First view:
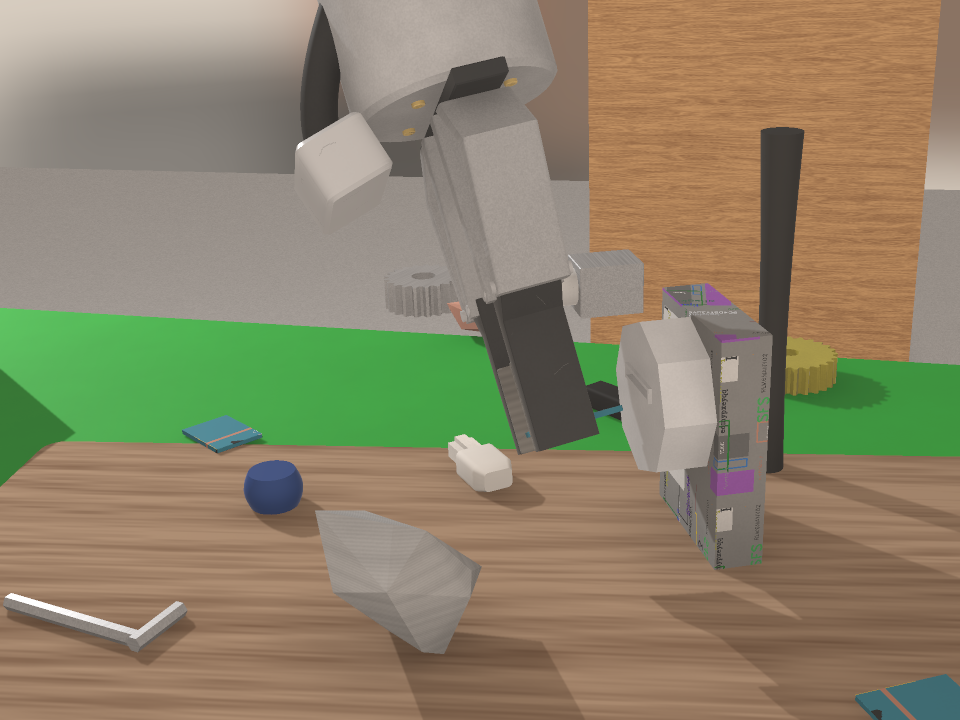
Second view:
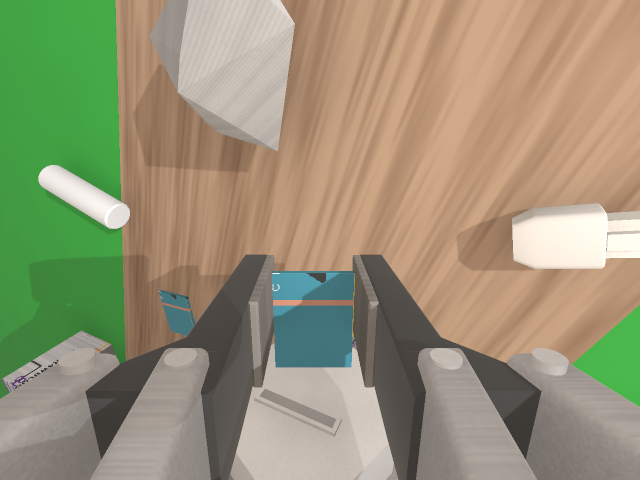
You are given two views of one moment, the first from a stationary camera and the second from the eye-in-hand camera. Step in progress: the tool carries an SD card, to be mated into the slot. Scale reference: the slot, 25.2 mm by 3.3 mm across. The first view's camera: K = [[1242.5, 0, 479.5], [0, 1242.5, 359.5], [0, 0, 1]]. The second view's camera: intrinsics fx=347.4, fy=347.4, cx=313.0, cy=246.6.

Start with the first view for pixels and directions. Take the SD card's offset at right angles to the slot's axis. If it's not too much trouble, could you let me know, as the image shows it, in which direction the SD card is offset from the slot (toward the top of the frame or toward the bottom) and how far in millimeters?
Toward the bottom of the frame, 8.9 mm
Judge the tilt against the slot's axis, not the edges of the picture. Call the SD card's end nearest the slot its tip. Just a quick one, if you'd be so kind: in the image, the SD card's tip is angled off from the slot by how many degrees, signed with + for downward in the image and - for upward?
-10°
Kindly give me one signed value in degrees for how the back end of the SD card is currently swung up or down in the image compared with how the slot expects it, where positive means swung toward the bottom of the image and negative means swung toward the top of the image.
+10°
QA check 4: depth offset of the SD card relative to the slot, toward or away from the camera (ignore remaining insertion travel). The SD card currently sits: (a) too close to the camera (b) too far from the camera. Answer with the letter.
b
